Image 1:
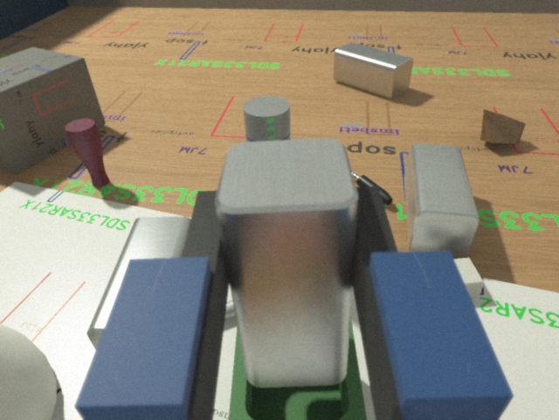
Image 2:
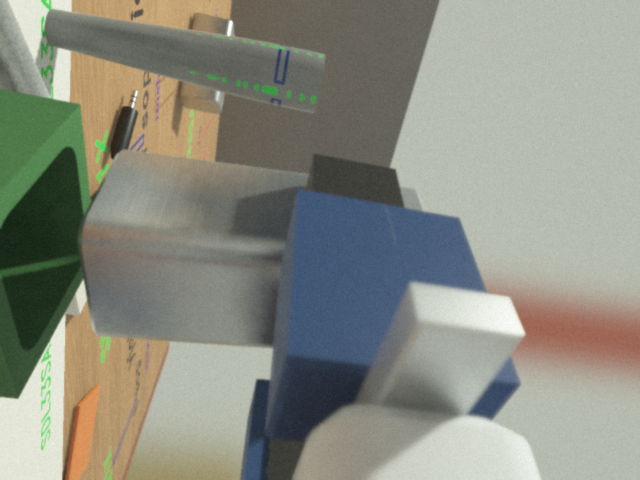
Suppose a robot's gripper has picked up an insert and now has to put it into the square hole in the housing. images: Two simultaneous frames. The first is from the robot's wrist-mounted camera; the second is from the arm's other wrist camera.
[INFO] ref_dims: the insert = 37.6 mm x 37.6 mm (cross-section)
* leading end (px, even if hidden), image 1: (295, 344)
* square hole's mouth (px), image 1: (295, 371)
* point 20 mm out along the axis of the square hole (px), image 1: (295, 343)
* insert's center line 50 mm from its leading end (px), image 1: (290, 250)
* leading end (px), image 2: (107, 240)
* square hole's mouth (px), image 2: (50, 246)
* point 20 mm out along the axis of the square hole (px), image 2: (135, 259)
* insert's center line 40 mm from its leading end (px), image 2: (264, 256)
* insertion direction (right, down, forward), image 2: [-0.98, -0.16, -0.15]
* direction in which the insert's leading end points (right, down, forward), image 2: [-0.98, -0.11, -0.17]
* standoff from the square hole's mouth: 11.6 mm
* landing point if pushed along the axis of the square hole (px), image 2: (59, 233)
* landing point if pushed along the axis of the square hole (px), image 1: (295, 359)

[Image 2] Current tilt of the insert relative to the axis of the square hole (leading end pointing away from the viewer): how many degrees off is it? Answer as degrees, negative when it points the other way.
-1

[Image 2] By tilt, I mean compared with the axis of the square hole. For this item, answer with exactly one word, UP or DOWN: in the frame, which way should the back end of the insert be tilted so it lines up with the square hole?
DOWN

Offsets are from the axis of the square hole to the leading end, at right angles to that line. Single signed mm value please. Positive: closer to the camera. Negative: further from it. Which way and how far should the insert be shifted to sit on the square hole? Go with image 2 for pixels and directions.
3.8

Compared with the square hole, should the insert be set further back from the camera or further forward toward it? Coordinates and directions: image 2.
Further forward

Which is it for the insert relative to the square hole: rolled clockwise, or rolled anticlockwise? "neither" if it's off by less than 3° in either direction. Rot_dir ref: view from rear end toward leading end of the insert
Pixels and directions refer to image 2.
neither

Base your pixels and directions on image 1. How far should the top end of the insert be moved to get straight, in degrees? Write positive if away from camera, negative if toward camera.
-3°

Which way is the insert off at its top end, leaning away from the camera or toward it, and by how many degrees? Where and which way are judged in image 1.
Away from the camera, 3°
